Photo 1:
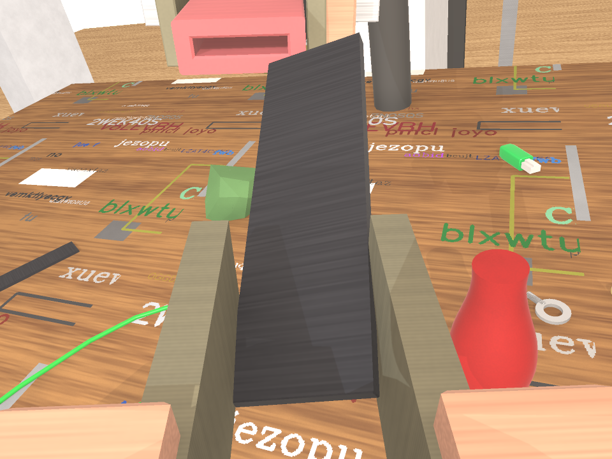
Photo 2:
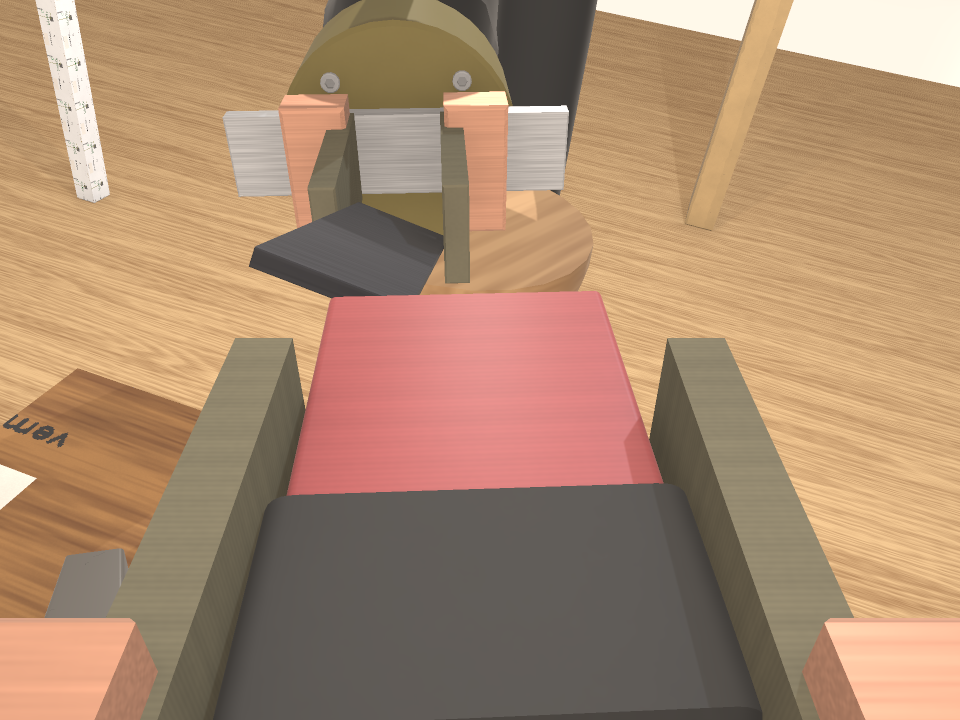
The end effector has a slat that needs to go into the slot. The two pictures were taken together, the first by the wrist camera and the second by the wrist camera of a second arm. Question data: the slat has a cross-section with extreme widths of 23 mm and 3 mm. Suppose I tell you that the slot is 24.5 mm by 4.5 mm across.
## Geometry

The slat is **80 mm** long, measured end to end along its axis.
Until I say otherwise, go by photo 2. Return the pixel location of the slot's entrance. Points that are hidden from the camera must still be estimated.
[466, 339]

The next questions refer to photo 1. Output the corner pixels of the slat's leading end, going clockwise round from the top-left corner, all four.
[268, 62], [359, 31], [363, 42], [274, 72]

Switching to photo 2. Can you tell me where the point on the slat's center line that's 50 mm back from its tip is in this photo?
[383, 241]

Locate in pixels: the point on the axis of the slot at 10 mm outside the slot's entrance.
[464, 299]

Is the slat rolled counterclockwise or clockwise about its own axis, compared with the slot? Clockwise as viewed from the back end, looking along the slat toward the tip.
counterclockwise

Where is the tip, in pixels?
[329, 287]

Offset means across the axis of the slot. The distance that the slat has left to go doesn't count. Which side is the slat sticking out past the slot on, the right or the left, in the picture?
left

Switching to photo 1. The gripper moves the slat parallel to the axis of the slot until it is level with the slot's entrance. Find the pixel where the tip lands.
[313, 39]

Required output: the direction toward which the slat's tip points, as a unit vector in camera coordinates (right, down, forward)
[0.04, -0.83, 0.55]

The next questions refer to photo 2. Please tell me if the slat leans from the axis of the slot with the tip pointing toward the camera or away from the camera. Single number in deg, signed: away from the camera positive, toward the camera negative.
-19.4

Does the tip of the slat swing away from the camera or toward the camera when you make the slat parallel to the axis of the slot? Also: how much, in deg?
away, 19.4°

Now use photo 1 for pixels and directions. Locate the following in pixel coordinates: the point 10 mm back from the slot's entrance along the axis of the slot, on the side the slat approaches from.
[236, 58]

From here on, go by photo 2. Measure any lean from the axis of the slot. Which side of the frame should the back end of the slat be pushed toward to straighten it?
Left

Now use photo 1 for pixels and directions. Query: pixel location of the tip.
[314, 53]

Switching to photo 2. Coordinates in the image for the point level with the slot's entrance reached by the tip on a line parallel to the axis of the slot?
[318, 335]

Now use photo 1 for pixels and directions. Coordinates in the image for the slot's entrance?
[240, 46]

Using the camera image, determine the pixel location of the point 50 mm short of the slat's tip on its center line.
[307, 227]

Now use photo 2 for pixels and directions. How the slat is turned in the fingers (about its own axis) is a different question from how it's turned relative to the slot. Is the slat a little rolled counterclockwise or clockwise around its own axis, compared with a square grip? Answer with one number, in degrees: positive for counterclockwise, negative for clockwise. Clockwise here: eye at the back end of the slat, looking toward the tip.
22.5

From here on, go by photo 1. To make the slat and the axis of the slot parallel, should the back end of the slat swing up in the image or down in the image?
up

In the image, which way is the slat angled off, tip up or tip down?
Tip up

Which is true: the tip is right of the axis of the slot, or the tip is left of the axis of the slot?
right

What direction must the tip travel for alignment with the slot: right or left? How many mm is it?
left, 19 mm

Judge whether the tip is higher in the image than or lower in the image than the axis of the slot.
higher
